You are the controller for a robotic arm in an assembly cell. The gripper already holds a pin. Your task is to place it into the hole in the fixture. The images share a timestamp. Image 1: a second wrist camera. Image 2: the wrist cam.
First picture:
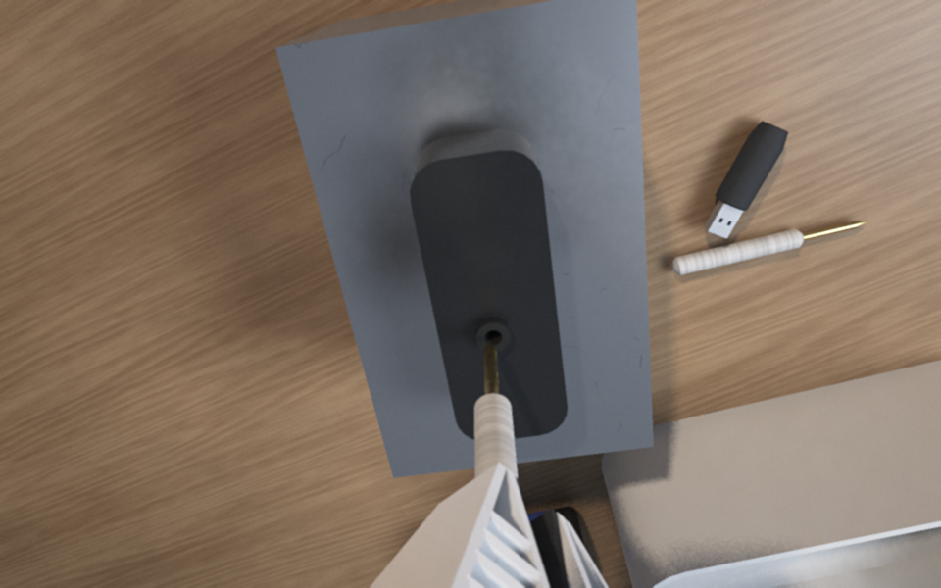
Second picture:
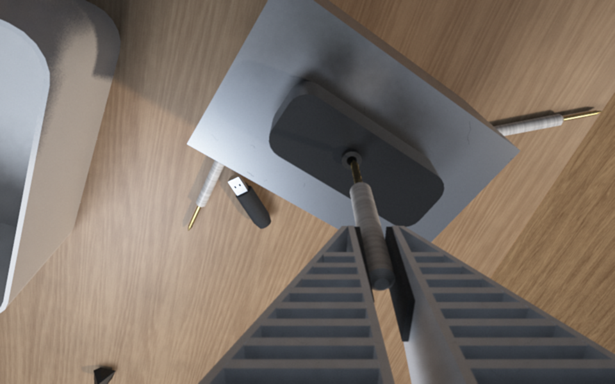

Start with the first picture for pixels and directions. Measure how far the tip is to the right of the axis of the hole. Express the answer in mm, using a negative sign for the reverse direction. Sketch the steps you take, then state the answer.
Tip at [489, 341], hole at [493, 337]
Gap along the axis ≈ 1.3 mm
Pushed straight in, it lands at [489, 338]
Its miss has a component of 4.2 px to the left
Scale that way ≈ 4.26 px/mm
Offset = 4.2 / 4.26 = 1.0 mm
=> -1.0
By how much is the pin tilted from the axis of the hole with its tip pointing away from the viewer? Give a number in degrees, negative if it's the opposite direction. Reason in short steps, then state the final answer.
If it were straight, the pin would be seen about 31° from end-on
It's seen about 31° from end-on
Its back end leans 31 - 31 = 0°
=> 0
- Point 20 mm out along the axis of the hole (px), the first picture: [496, 386]
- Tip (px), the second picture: [353, 160]
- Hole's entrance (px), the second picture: [351, 160]
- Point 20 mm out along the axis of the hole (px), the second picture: [356, 184]
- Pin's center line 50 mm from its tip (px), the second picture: [369, 231]
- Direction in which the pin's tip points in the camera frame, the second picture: [0.00, -0.48, 0.88]
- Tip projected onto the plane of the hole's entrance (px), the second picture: [353, 158]
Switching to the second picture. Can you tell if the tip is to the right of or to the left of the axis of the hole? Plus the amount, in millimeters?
Right, 0.7 mm
